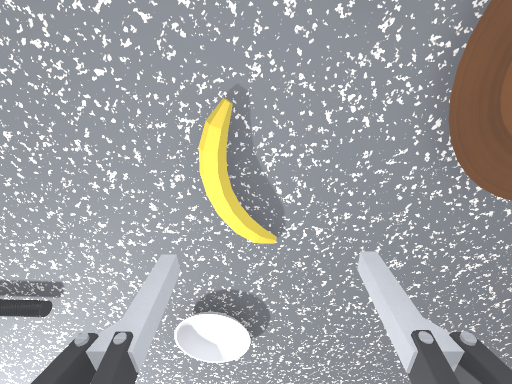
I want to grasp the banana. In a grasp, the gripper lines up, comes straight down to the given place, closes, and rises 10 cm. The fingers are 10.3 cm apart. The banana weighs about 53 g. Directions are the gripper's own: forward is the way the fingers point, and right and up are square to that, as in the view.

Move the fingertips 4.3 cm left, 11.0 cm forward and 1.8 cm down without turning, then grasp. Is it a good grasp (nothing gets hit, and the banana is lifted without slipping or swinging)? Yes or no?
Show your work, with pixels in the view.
Open fingertips: (172, 202) and (274, 200)
Their height above the table: 0.9 cm
Way in: clear.
The fingers overlap it by 1.4 cm from their tips.
Width at the pads: 3.1 cm
Once gripped, the pads press on it about 5° from head-on.
Weight: about 53 g
Center of mass: (227, 189), 1.6 cm horizontally from the middle of where it's gripped
The pads can hold that.
Answer: Yes

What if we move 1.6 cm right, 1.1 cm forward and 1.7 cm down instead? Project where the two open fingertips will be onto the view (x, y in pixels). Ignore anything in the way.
(212, 272) and (374, 270)

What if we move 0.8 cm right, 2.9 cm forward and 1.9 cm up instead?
(198, 209) and (359, 205)
